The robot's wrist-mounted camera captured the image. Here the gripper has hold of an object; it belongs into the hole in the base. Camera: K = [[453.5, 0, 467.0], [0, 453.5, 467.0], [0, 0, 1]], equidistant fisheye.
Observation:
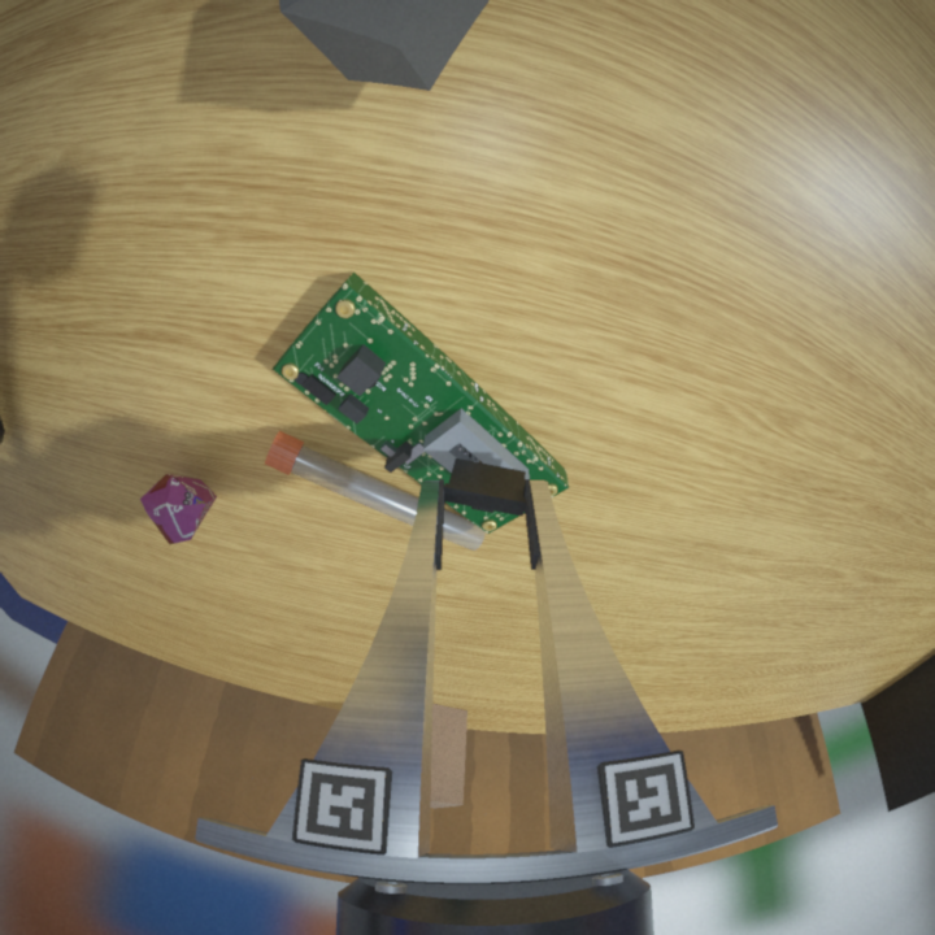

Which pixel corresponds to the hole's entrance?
(477, 467)
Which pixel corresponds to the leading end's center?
(489, 470)
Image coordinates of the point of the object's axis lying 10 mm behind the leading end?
(486, 489)
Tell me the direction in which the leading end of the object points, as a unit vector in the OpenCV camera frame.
[0.14, -0.58, 0.80]
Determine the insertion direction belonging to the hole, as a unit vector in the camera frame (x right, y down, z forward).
[0.04, -0.66, 0.75]
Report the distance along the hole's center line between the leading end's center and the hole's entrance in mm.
5.6 mm
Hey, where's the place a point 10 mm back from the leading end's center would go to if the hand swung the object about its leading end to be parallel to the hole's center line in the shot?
(489, 492)
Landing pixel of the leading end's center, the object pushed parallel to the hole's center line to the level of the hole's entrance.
(489, 459)
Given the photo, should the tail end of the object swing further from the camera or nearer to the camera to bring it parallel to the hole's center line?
further
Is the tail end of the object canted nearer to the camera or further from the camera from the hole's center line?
nearer
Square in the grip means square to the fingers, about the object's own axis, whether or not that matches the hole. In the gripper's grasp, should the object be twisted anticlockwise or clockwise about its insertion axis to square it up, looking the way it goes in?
Anticlockwise
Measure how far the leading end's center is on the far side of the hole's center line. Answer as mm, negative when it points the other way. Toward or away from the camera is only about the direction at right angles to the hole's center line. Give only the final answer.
-3.7
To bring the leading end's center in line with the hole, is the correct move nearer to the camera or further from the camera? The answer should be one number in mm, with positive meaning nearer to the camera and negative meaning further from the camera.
-3.7
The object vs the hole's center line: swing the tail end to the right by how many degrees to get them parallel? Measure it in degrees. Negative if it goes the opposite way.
5
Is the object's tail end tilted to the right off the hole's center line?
no
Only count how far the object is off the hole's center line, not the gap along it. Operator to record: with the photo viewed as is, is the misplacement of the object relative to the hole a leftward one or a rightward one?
Rightward
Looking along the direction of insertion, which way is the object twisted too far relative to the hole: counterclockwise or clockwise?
counterclockwise
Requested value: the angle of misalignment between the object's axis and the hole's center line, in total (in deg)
8
